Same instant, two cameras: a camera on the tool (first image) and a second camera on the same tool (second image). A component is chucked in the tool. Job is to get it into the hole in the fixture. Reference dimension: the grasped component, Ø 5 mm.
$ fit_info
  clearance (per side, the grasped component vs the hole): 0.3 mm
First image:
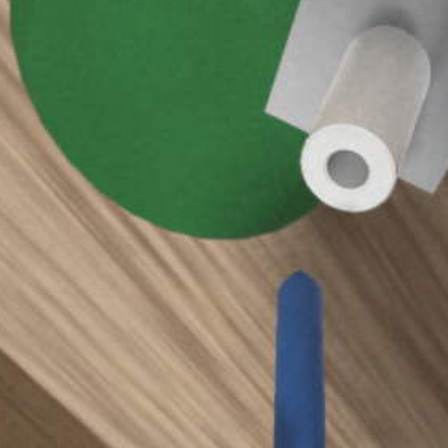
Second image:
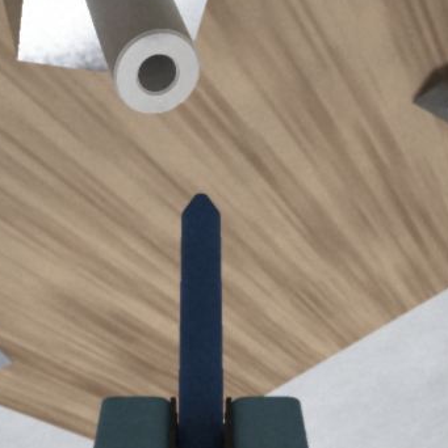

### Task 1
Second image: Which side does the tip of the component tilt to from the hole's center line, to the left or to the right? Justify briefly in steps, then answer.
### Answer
Tip at (201, 198)
30 mm back along its center line: (201, 408)
If it were straight, that would be at (276, 390)
The difference has a component of 76.9 px to the left
At about 9.18 px/mm, that's 76.9 / 9.18 = 8.4 mm
Its back end leans asin(8.4 / 30) = 16° that way, so its tip points to the right
So: Right
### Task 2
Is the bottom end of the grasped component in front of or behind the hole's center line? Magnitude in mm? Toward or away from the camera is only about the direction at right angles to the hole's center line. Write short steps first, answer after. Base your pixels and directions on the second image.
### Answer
The second image: tip at (201, 198), hole at (157, 75)
The first image: tip at (299, 277), hole at (347, 171)
Let g be the gap along the axis, d the offset away from the second image's camera, and s the offset to the right in the second image
s ≈ -0.7 mm
In the second image it looks 14.9 mm out along the axis: 0.59 g + 0.81 d = 14.9
In the first image it looks 12.0 mm out along the axis: 0.61 g - 0.67 d + 0.43 s = 12.0
Solving: g = 22.4 mm, d = 2.1 mm
So: 2.1 mm behind
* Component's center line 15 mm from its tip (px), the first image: (299, 373)
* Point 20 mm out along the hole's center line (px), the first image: (304, 277)
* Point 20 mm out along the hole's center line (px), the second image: (196, 171)
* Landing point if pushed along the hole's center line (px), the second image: (158, 89)
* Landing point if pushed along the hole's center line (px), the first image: (348, 156)
